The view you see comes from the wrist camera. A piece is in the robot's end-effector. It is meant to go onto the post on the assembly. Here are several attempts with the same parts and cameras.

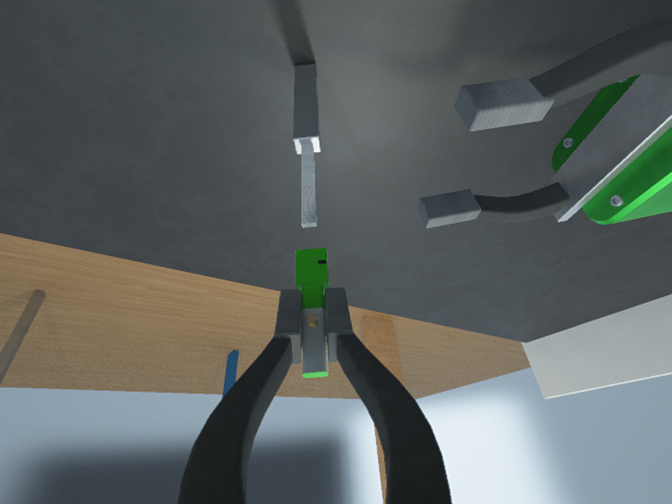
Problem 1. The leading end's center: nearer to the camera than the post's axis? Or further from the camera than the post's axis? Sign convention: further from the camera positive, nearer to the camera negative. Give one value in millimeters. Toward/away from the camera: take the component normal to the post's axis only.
+8
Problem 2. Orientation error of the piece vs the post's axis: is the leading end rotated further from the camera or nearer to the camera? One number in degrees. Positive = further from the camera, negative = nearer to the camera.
-1
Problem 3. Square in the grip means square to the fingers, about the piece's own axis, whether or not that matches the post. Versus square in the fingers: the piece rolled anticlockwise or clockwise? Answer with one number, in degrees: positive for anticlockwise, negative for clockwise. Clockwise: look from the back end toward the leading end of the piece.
+5
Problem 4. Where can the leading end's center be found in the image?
(311, 254)
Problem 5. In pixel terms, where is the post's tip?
(309, 225)
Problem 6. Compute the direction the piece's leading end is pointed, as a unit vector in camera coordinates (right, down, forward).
[-0.08, -0.84, 0.54]

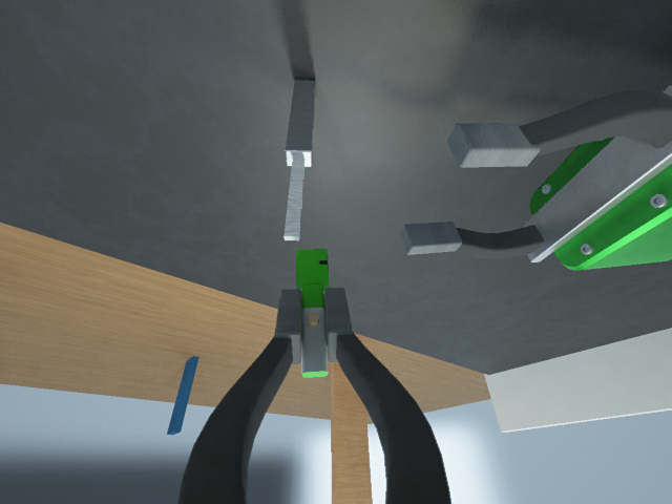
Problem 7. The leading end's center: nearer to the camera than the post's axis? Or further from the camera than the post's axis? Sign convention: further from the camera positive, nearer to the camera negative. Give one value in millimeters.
+6
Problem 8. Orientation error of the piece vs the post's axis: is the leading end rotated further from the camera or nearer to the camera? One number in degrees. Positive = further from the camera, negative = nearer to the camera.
-2
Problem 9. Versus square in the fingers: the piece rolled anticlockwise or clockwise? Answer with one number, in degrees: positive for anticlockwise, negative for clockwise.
0
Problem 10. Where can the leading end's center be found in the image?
(312, 255)
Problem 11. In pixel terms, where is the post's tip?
(291, 238)
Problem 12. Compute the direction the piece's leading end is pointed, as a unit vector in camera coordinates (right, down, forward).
[-0.08, -0.82, 0.56]
